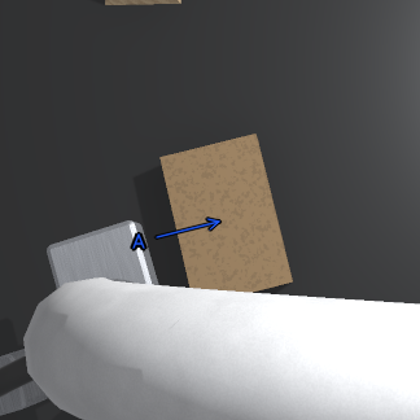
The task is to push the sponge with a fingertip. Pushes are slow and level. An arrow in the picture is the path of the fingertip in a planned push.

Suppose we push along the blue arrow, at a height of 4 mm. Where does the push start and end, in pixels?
From (156, 237) to (218, 221)

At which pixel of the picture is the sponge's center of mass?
(227, 220)

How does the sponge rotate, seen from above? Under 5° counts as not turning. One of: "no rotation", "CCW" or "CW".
no rotation
